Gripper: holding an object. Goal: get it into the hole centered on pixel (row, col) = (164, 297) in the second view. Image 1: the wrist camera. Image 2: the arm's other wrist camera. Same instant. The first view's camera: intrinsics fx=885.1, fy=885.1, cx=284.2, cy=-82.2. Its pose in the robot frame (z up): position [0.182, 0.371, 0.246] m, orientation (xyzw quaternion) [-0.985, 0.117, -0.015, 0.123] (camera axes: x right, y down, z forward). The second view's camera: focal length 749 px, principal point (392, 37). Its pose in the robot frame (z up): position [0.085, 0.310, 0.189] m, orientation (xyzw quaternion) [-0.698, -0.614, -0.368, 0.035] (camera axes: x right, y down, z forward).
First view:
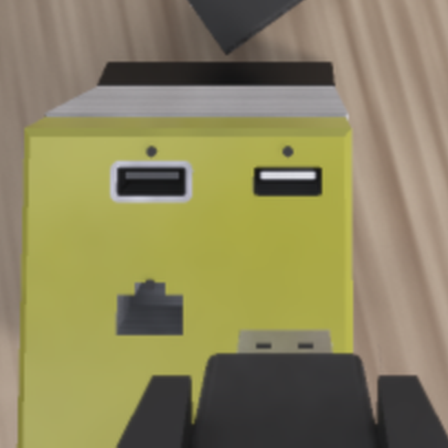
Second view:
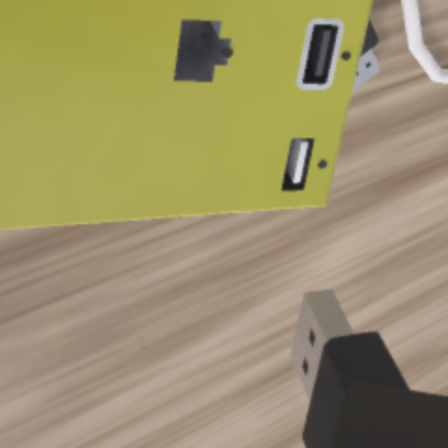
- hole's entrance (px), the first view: (287, 181)
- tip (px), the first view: (284, 346)
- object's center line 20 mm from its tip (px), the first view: (284, 419)
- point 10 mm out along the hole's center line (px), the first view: (288, 194)
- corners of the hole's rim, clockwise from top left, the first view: (253, 167), (322, 167), (322, 195), (253, 195)
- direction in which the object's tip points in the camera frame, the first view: [0.00, 0.08, 1.00]
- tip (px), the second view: (310, 321)
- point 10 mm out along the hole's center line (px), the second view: (313, 193)
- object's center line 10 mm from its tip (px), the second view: (334, 372)
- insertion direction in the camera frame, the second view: [-0.41, -0.40, 0.82]
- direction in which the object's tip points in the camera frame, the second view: [-0.41, -0.40, 0.82]
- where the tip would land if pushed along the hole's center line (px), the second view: (239, 165)
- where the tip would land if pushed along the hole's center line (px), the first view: (284, 250)
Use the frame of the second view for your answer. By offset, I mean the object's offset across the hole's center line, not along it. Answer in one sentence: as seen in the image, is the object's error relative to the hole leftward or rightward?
Its error is leftward.
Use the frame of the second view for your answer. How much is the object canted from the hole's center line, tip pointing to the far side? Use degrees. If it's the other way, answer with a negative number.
0
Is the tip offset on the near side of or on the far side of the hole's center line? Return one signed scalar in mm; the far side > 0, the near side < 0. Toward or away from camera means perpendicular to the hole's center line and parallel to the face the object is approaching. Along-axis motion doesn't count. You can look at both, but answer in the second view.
-7
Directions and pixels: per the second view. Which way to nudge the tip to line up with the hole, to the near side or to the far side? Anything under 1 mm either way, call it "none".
far side
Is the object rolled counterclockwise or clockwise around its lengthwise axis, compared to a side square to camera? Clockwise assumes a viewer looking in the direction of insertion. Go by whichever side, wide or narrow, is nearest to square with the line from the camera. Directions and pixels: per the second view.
clockwise
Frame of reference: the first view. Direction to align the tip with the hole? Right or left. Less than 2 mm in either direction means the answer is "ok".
ok
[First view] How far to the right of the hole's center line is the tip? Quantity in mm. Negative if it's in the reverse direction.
-1
